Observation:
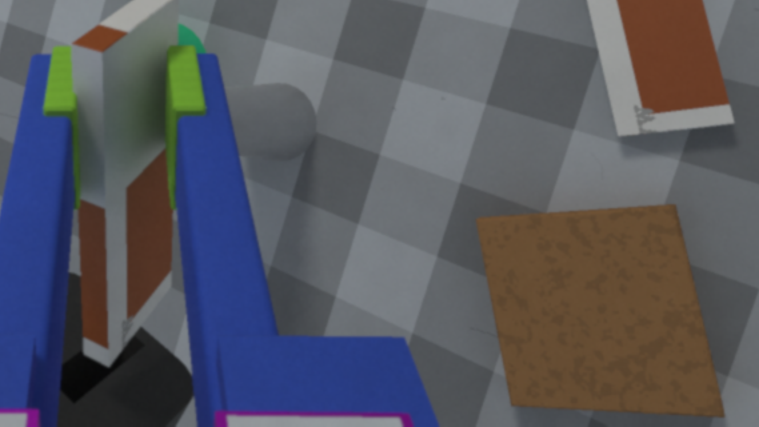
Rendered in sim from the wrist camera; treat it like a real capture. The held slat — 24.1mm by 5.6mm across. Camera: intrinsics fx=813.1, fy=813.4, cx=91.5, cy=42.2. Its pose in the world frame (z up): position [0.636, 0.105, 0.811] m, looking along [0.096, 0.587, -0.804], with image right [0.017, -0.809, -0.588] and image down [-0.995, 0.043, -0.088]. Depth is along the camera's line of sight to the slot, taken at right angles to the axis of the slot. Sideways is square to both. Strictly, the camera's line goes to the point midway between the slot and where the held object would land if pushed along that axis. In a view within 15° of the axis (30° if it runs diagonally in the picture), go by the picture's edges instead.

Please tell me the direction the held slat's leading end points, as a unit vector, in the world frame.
[-0.84, 0.29, -0.47]
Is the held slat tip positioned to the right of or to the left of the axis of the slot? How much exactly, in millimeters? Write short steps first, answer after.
Leading end at (129, 319), slot at (98, 360)
Gap along the axis ≈ 12.3 mm
Pushed straight in, it lands at (106, 362)
Its miss has a component of 9.0 px to the right
Scale that way ≈ 4.99 px/mm
Offset = 9.0 / 4.99 = 1.8 mm
Final answer: Right, 1.8 mm
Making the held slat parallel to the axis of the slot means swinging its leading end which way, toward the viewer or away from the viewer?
Toward
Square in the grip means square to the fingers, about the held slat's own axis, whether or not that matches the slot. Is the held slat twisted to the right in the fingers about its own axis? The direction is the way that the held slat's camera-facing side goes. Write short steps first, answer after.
Across its leading end, its midline runs from (117, 313) to (141, 325)
Square in the fingers, that would run from (115, 319) to (143, 319)
So it's rolled about 32° to the left
Final answer: No
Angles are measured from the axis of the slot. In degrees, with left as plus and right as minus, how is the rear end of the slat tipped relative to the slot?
+19°
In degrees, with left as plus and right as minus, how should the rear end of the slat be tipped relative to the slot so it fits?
-19°
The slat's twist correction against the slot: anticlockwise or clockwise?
The twist correction is clockwise.
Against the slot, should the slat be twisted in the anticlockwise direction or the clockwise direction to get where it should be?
clockwise
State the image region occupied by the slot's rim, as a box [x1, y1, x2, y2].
[45, 322, 145, 403]
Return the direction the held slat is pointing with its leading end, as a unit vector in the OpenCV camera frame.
[0.02, 0.89, 0.46]
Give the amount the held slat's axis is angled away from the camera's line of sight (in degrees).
44 degrees
